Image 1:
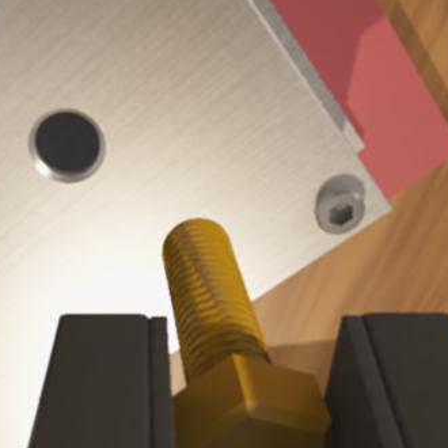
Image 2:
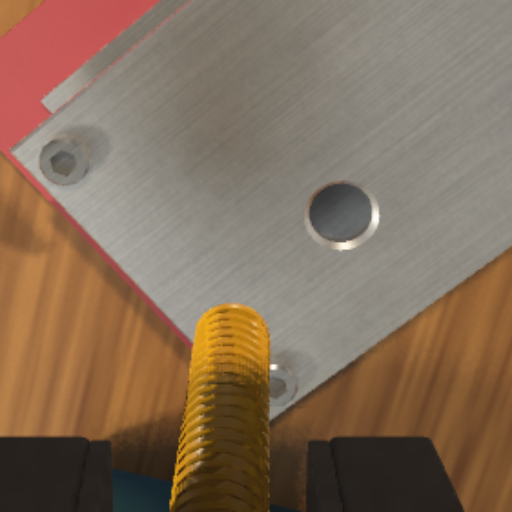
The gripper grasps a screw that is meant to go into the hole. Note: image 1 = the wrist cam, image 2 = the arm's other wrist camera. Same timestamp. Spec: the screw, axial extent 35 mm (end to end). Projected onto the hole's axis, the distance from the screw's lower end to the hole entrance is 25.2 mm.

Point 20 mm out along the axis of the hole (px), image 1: [56, 225]
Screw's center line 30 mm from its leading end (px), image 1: [243, 431]
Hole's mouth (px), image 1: [67, 147]
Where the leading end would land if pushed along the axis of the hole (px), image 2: [227, 216]
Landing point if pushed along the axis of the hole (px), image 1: [185, 145]
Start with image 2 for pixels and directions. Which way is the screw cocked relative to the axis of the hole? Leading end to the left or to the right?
Right
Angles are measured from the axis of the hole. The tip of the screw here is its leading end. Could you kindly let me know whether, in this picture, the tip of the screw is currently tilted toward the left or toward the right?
The tip is tilted toward the right.
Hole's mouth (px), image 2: [341, 215]
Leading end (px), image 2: [232, 334]
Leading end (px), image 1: [195, 248]
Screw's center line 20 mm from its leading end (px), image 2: [220, 499]
